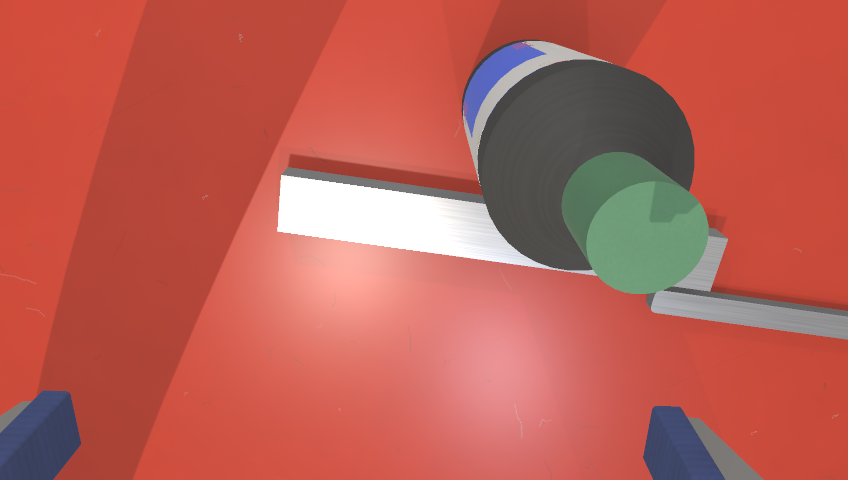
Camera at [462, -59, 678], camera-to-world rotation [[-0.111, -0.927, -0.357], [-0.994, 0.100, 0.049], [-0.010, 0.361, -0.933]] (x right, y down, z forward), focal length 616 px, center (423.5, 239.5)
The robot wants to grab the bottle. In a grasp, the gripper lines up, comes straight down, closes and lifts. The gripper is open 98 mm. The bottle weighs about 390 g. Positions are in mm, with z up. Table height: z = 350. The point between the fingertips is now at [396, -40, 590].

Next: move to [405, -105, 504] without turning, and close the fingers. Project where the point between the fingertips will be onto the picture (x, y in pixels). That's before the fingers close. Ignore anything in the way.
[607, 191]

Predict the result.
It's held firmly, and lifts cleanly.

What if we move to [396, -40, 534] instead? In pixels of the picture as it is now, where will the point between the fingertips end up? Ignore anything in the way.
[384, 285]

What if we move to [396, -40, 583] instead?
[366, 398]

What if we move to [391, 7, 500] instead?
[245, 266]

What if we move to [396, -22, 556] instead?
[297, 334]

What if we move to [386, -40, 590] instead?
[370, 470]

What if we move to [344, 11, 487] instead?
[274, 371]
